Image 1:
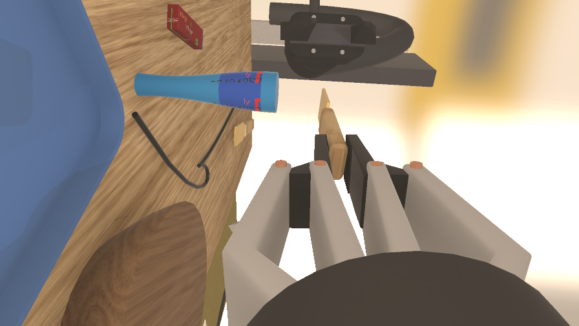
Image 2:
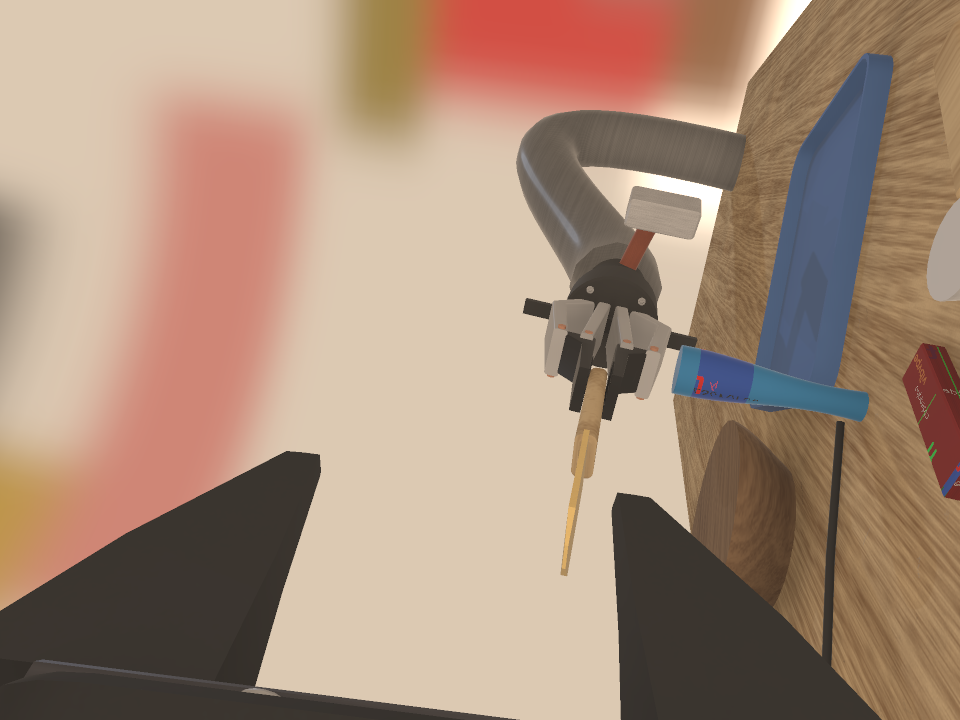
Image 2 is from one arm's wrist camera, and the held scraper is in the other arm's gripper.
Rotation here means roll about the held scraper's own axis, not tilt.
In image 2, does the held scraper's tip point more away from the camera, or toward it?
Toward

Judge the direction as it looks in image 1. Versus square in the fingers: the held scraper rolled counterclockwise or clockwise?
Clockwise
